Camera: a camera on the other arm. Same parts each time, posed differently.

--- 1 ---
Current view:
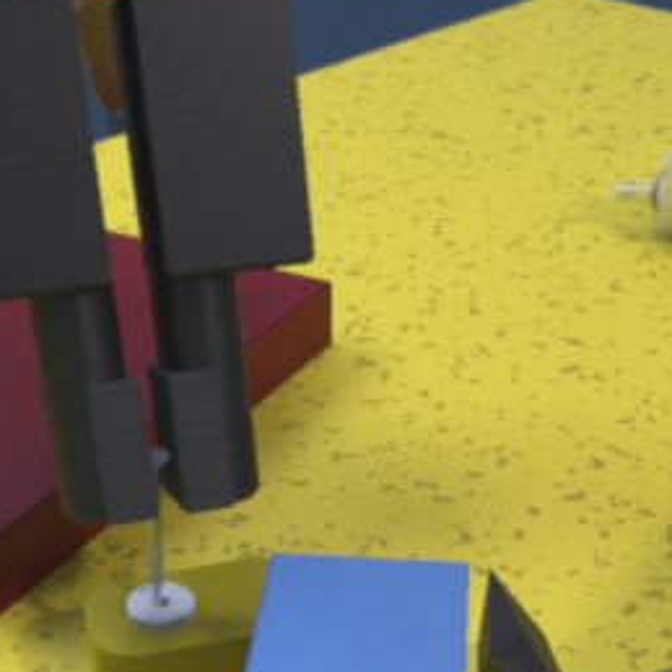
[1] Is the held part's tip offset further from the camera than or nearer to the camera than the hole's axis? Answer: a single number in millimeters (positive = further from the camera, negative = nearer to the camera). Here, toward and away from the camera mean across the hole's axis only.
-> 1
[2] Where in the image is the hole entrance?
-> (160, 601)

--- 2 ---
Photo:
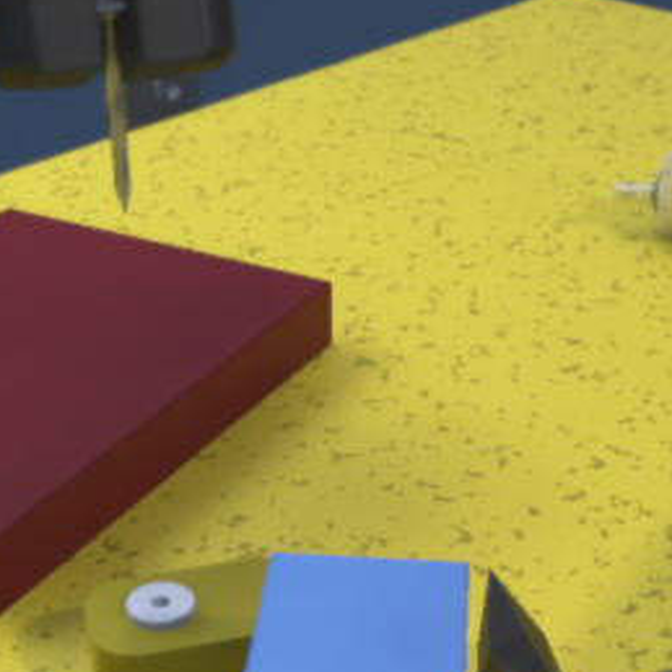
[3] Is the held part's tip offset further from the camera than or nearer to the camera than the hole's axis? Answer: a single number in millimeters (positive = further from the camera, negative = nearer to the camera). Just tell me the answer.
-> 0
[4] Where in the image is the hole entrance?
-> (160, 601)

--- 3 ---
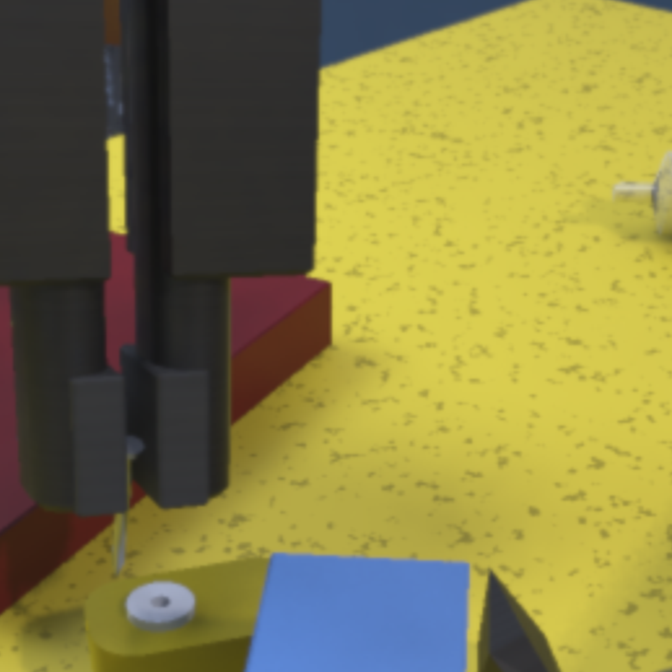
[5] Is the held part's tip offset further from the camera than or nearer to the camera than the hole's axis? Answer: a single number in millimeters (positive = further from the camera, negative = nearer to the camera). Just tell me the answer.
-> 5
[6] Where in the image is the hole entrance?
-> (160, 601)

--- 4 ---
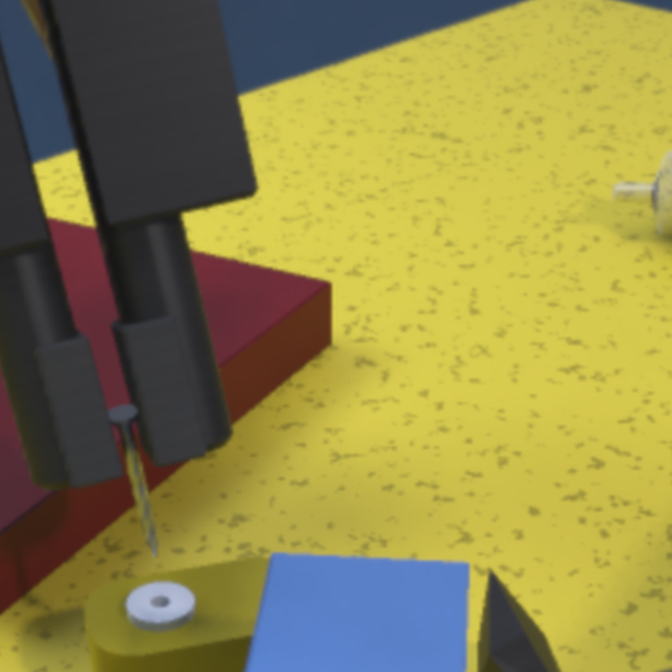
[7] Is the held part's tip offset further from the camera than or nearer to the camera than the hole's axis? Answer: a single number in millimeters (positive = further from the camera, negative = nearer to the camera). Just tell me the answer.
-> 2
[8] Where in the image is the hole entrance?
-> (160, 601)

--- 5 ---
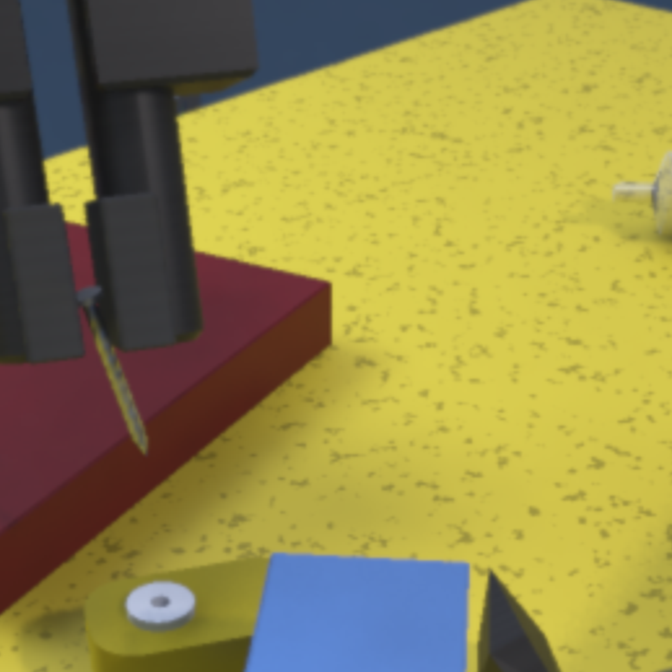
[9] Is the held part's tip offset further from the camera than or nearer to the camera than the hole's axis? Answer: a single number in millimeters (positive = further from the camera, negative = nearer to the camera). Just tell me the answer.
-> 1
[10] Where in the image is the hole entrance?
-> (160, 601)

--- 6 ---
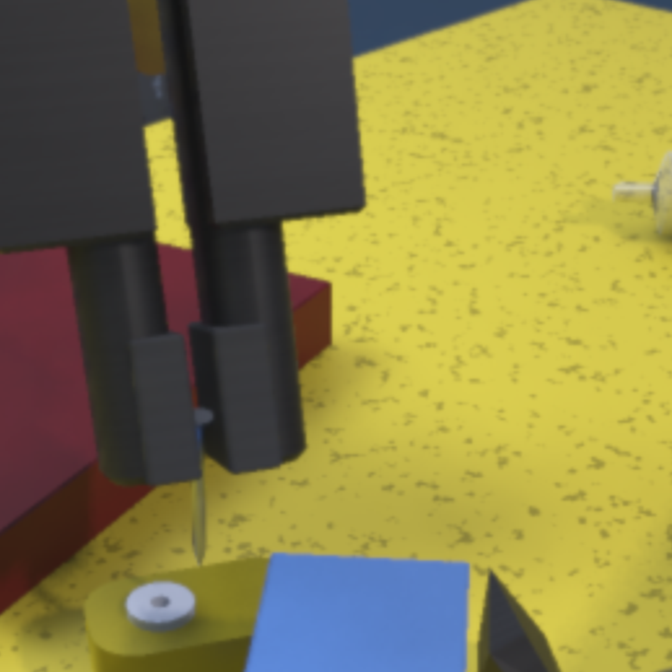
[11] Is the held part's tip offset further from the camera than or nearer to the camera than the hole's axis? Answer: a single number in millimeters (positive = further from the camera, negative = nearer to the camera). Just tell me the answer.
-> -4
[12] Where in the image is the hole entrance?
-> (160, 601)

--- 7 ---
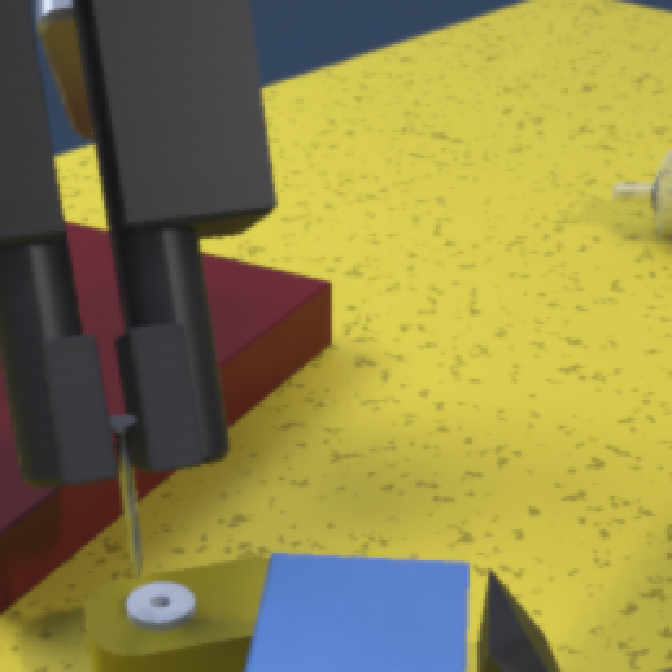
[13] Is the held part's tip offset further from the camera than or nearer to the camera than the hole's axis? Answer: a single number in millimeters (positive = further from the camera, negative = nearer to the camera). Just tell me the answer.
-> -4
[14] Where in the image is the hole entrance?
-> (160, 601)
